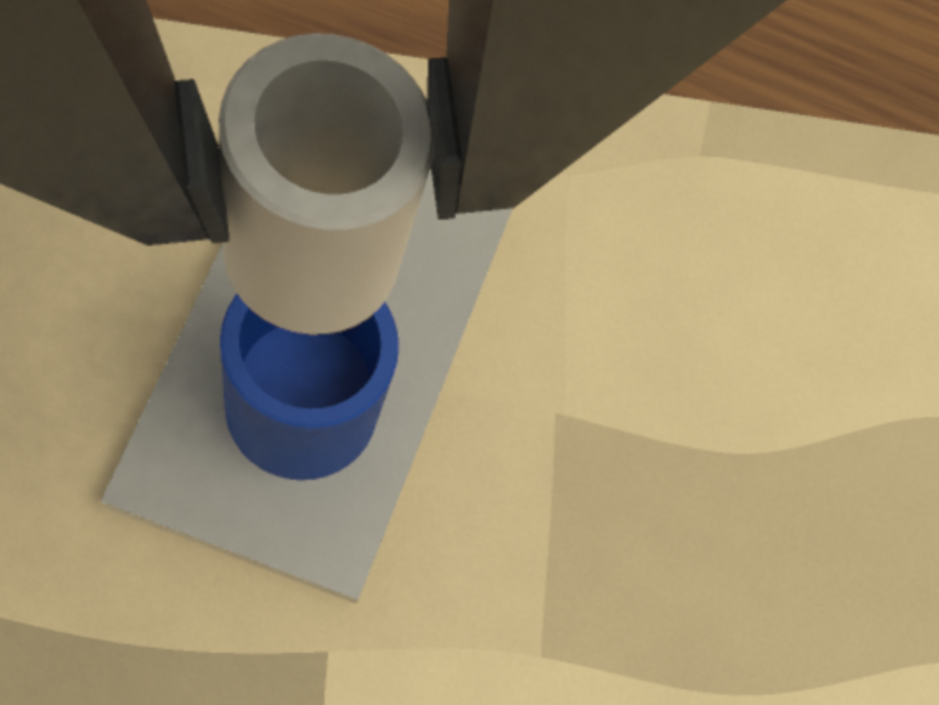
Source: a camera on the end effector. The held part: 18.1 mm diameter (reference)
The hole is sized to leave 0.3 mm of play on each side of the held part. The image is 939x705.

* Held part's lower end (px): (312, 251)
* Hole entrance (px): (310, 341)
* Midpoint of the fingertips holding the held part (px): (329, 184)
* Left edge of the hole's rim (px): (239, 331)
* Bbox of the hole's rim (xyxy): [239, 276, 381, 408]
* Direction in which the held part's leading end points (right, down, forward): [-0.22, 0.24, 0.95]
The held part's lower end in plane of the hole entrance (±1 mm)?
No
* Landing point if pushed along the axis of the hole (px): (299, 366)
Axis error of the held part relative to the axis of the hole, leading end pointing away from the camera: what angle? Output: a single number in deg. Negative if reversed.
1
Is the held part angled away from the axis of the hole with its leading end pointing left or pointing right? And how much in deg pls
0°
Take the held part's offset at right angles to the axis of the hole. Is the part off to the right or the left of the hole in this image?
The left
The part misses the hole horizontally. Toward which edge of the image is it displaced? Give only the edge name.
left
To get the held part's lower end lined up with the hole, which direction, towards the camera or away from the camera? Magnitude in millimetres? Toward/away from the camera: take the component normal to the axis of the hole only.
4 mm away
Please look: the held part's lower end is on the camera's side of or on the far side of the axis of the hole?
Camera's side
